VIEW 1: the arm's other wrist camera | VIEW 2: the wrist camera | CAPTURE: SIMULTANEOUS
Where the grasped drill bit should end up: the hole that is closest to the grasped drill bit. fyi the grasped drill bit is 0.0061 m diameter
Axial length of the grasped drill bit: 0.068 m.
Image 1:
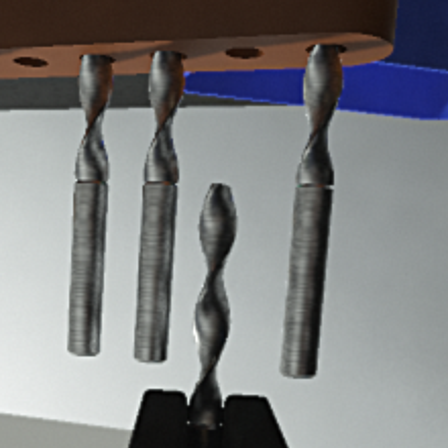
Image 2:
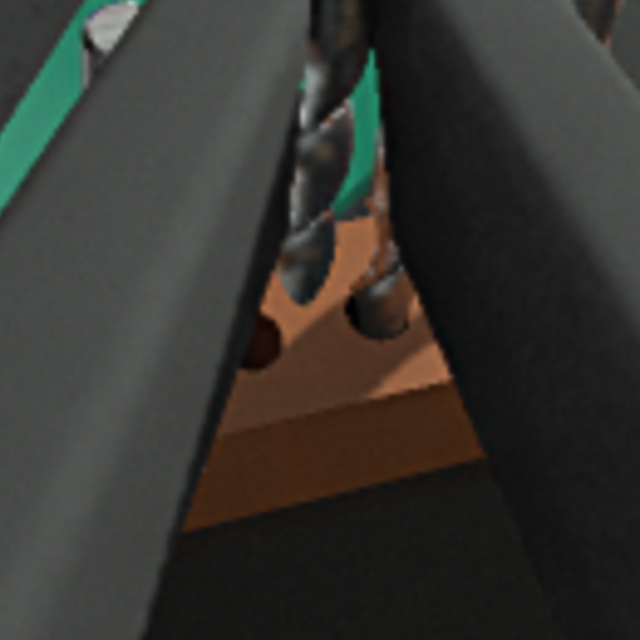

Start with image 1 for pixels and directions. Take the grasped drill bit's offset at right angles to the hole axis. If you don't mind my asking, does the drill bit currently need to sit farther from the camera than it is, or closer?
farther
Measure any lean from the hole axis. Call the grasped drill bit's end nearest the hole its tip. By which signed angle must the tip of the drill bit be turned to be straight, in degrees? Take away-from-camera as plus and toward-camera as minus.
-3°
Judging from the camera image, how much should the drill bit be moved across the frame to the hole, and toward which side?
2.2 mm toward the right
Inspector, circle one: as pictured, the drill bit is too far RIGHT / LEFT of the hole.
Left
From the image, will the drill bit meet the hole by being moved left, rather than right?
No
